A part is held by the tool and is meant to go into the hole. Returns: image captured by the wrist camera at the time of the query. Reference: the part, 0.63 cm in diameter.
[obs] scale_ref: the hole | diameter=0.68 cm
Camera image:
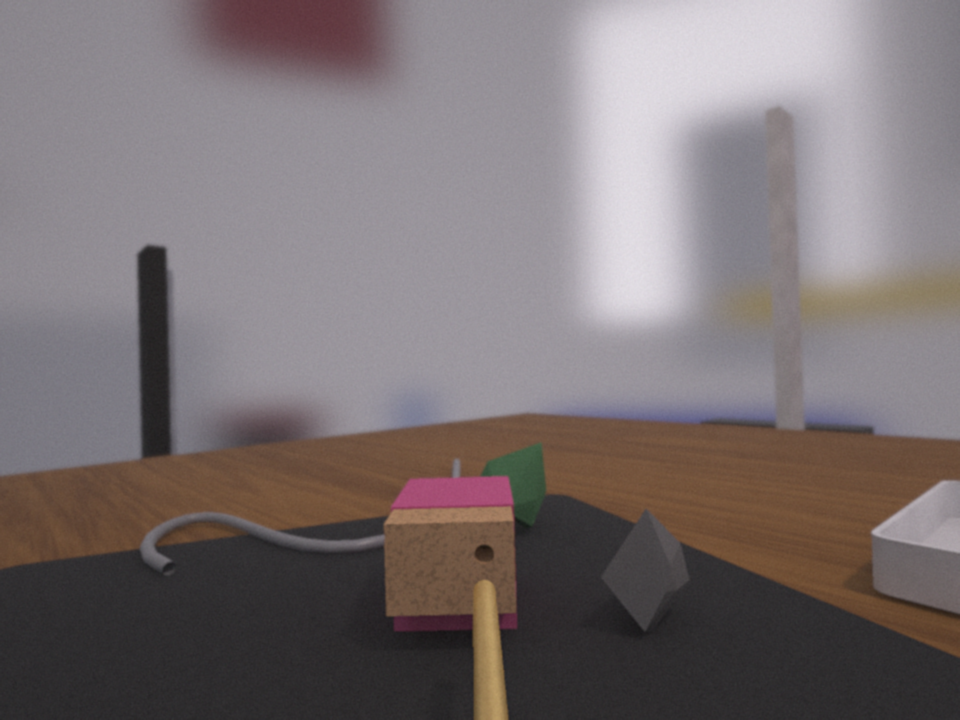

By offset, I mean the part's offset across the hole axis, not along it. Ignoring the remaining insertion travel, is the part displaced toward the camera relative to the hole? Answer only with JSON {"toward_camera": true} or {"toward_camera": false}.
{"toward_camera": false}

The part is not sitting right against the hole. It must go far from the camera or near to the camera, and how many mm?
Near to the camera, by 1.7 mm.

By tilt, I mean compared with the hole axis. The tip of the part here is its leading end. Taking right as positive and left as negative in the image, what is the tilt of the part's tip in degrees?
-2°

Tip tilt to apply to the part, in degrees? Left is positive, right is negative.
-2°
